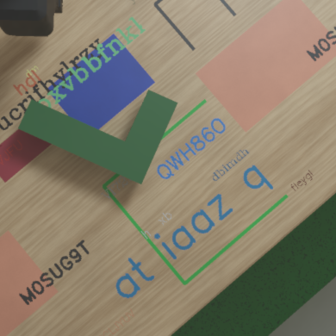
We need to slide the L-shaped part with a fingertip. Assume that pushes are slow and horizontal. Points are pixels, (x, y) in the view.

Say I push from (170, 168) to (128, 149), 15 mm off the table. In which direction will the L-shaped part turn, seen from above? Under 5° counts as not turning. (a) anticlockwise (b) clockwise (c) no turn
c
